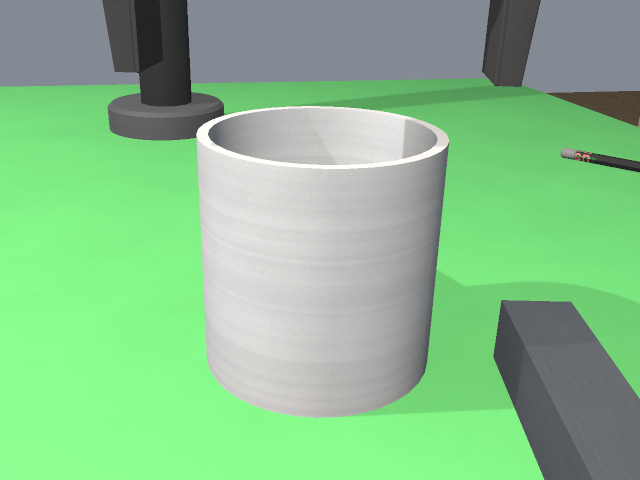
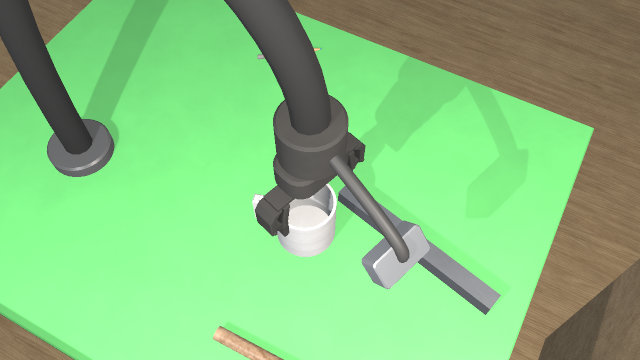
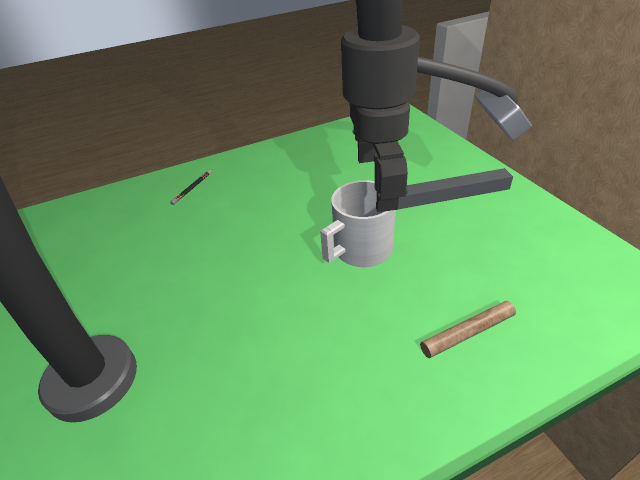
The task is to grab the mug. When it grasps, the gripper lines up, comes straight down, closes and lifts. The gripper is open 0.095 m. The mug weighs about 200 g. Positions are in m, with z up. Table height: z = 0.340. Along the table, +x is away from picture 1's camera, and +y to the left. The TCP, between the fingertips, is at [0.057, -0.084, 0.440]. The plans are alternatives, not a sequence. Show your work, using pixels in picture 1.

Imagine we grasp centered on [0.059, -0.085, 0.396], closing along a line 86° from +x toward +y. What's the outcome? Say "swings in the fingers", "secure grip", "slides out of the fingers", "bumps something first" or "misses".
Open fingertips: [167, 210] and [472, 225]
Their height above the table: 0.056 m
Way in: clear.
The fingers overlap it by 0.024 m from their tips.
Width at the pads: 0.077 m
Once gripped, the pads press on it head-on.
Weight: about 200 g
Center of mass: [310, 258], 0.019 m horizontally from the middle of where it's gripped
The pads can hold that.
Answer: secure grip

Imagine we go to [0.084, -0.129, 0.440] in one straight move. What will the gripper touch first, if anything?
Path of the gripper's tip: [317, 72] to [458, 62]
Height above the table: 0.100 m to 0.100 m
Nothing is in the way.
Answer: Nothing

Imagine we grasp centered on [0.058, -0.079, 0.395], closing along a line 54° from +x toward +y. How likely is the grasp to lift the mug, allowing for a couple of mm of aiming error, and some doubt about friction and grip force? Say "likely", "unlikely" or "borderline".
Open fingertips: [191, 189] and [437, 261]
Their height above the table: 0.055 m
Way in: clear.
The fingers overlap it by 0.025 m from their tips.
Width at the pads: 0.076 m
Once gripped, the pads press on it about 10° from head-on.
Weight: about 200 g
Center of mass: [310, 258], 0.019 m horizontally from the middle of where it's gripped
The pads can hold that.
Answer: likely

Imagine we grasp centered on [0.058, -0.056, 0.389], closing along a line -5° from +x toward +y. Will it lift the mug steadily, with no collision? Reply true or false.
Open fingertips: [184, 309] and [250, 189]
Their height above the table: 0.049 m
Way in: a finger hits the mug at [280, 110].
Answer: false

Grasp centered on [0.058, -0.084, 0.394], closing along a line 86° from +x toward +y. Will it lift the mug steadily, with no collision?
Open fingertips: [164, 216] and [469, 231]
Their height above the table: 0.054 m
Way in: clear.
The fingers overlap it by 0.025 m from their tips.
Width at the pads: 0.077 m
Once gripped, the pads press on it about 10° from head-on.
Weight: about 200 g
Center of mass: [310, 258], 0.020 m horizontally from the middle of where it's gripped
The pads can hold that.
Answer: Yes.

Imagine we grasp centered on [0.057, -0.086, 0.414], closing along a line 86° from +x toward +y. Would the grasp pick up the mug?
Open fingertips: [166, 154] and [484, 168]
Their height above the table: 0.074 m
Way in: clear.
The fingers overlap it by 0.005 m from their tips.
Width at the pads: 0.077 m
Once gripped, the pads press on it about 10° from head-on.
Weight: about 200 g
Center of mass: [310, 258], 0.020 m horizontally from the middle of where it's gripped
The pads can hold that.
Answer: Yes.

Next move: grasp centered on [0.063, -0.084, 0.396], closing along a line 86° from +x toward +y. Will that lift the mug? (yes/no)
Open fingertips: [167, 204] and [467, 219]
Their height above the table: 0.056 m
Way in: clear.
The fingers overlap it by 0.023 m from their tips.
Width at the pads: 0.077 m
Once gripped, the pads press on it head-on.
Weight: about 200 g
Center of mass: [310, 258], 0.015 m horizontally from the middle of where it's gripped
The pads can hold that.
Answer: yes

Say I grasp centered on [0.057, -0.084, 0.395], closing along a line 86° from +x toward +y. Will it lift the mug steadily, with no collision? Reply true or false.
Open fingertips: [162, 213] and [469, 228]
Their height above the table: 0.055 m
Way in: clear.
The fingers overlap it by 0.024 m from their tips.
Width at the pads: 0.076 m
Once gripped, the pads press on it about 10° from head-on.
Weight: about 200 g
Center of mass: [310, 258], 0.021 m horizontally from the middle of where it's gripped
The pads can hold that.
Answer: true
